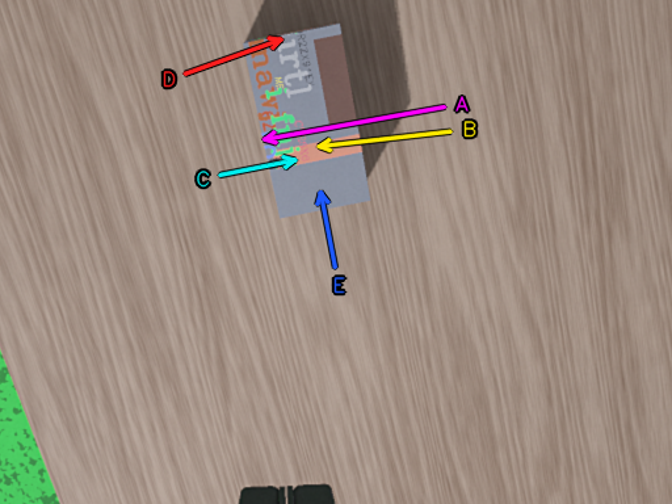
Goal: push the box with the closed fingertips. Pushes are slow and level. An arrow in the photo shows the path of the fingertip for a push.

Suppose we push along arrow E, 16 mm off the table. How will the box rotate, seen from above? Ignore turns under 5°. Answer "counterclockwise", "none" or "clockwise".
none
